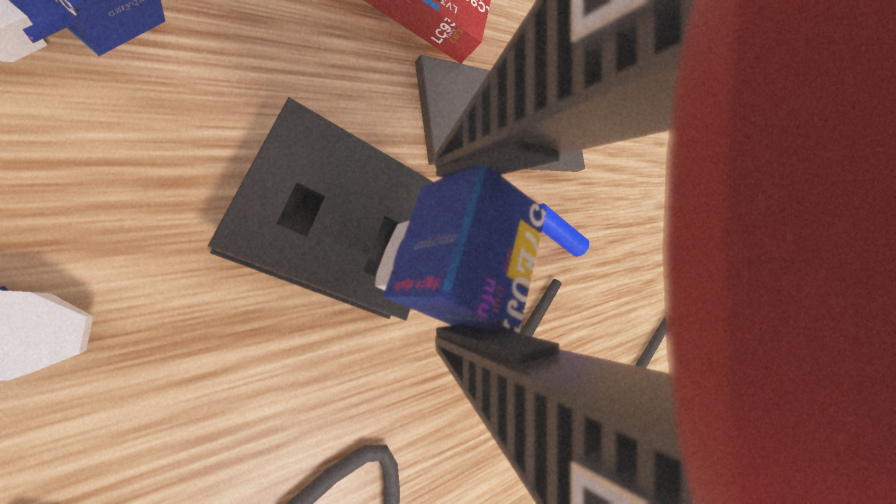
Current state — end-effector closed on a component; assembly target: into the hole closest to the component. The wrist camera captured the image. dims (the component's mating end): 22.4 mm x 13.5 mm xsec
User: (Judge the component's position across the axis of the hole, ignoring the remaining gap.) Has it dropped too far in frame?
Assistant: Yes
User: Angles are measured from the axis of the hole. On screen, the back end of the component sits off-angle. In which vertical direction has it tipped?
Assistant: Down
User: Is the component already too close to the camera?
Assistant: Yes
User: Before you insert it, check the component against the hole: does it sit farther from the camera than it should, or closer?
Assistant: Closer
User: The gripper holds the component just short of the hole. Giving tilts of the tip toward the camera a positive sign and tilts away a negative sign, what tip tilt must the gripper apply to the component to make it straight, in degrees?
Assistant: -6°
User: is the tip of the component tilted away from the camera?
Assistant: no
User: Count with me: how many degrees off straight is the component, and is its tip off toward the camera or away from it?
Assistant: 6 degrees, toward the camera.
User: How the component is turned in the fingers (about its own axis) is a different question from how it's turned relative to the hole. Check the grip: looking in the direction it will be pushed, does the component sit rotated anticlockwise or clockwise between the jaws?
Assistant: It sits rotated clockwise between the jaws.
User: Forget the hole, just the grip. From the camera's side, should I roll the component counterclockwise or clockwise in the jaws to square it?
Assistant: counterclockwise
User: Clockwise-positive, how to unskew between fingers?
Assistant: -25°
